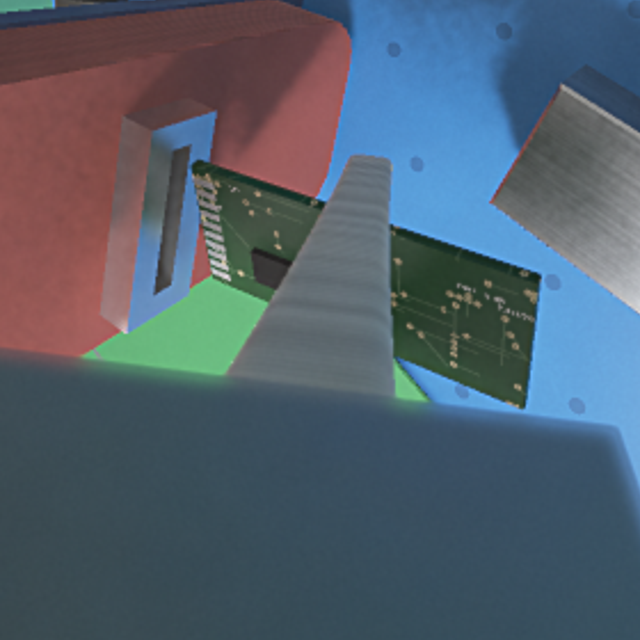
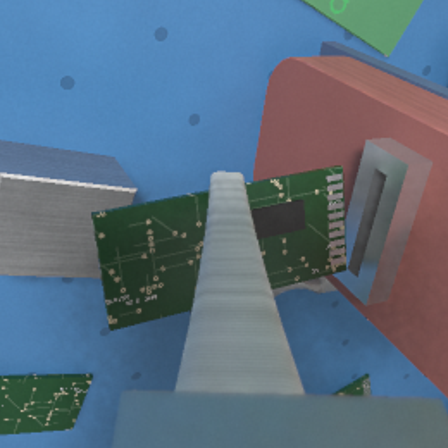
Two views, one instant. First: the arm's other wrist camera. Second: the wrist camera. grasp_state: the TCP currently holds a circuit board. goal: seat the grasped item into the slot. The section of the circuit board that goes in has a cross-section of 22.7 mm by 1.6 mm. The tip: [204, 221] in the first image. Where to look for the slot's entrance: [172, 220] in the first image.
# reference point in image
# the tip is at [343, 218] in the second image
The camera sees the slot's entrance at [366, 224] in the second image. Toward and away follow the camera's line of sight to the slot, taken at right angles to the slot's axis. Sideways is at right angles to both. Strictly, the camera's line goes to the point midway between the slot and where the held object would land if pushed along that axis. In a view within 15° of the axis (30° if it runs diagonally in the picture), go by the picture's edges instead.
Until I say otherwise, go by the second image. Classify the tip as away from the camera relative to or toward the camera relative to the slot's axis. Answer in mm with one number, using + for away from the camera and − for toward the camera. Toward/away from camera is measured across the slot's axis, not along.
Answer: +3
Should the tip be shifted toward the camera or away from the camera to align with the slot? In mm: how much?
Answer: 3 mm toward
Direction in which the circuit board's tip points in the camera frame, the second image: [0.94, -0.18, 0.29]
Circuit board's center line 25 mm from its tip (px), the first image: [346, 275]
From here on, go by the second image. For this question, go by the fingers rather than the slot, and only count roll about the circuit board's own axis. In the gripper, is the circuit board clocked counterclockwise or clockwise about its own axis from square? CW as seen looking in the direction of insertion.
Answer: Counterclockwise
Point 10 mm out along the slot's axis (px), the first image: [221, 250]
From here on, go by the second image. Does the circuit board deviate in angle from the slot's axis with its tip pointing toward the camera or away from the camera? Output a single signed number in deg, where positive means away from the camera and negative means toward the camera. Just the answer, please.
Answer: -7
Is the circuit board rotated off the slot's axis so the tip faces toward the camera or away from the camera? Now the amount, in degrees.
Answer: 7° toward
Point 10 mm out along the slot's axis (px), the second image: [326, 231]
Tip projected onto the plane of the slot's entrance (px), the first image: [189, 212]
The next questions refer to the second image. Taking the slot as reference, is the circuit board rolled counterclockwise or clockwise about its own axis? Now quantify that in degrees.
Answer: 17° counterclockwise
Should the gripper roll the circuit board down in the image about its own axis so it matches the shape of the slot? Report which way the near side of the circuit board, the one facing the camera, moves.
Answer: Yes
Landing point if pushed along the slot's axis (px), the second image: [355, 216]
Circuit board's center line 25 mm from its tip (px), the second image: [233, 243]
